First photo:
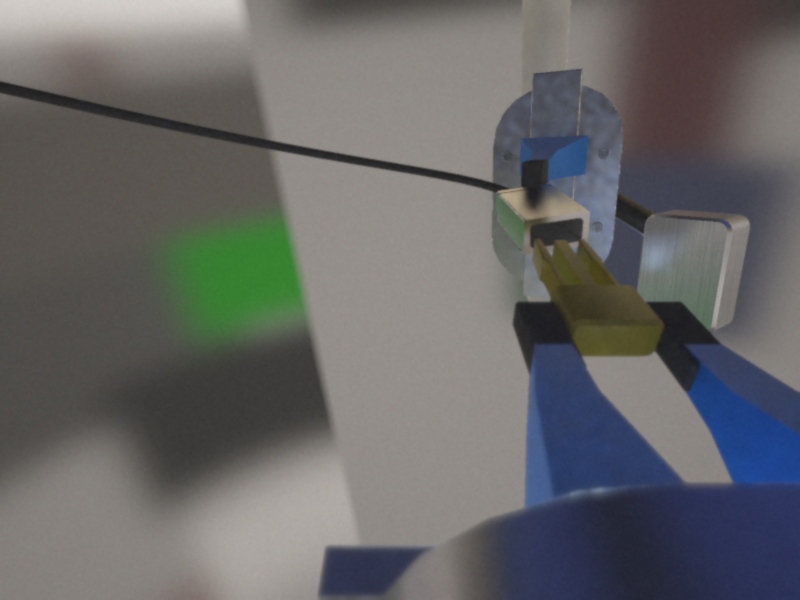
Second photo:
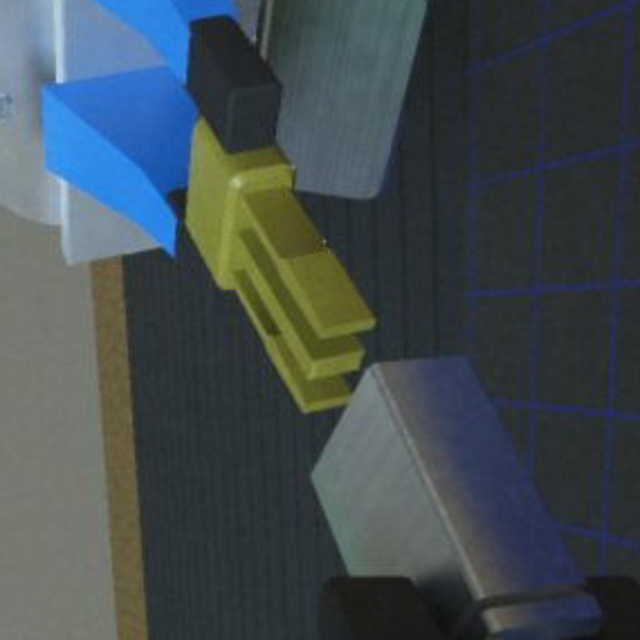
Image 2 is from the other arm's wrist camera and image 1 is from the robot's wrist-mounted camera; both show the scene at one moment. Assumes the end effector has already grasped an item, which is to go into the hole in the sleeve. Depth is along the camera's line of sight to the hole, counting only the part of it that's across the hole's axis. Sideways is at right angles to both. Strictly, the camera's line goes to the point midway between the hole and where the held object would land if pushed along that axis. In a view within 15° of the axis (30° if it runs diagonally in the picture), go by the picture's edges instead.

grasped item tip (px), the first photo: (557, 249)
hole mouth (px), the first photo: (556, 233)
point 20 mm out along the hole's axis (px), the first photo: (583, 258)
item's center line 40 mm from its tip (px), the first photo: (607, 329)
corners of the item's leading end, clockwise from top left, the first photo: (535, 239), (584, 239), (580, 260), (531, 260)
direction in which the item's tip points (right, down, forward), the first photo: [0.01, -0.52, 0.85]
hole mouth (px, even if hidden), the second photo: (384, 421)
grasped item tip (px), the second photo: (337, 367)
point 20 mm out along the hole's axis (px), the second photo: (328, 297)
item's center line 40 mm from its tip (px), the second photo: (228, 186)
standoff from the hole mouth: 12.1 mm
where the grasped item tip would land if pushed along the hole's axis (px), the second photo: (371, 443)
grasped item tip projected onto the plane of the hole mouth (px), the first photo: (543, 235)

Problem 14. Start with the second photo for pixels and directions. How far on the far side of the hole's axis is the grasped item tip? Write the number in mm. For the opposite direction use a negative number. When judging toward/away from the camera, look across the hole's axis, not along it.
3.5

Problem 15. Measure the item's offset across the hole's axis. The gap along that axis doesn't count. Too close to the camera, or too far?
Too far.

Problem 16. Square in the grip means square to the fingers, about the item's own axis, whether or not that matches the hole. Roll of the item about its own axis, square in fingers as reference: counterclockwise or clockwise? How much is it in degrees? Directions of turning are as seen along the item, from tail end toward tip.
0.0 degrees

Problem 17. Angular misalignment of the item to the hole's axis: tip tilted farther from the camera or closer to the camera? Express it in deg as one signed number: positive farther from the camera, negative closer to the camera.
-3.7

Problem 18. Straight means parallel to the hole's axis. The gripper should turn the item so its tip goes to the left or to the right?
So the tip goes to the left.

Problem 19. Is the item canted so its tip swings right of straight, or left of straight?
Right

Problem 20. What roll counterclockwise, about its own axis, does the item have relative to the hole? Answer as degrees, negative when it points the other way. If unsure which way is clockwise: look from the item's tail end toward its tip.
-6.8

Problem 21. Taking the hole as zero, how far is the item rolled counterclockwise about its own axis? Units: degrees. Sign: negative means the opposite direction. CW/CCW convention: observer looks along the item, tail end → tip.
-6.8

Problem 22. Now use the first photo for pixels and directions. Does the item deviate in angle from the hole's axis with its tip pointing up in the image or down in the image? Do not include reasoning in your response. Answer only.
up

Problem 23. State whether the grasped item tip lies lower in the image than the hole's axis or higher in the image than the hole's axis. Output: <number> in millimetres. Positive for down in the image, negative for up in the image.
3.2

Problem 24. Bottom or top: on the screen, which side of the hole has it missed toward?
bottom
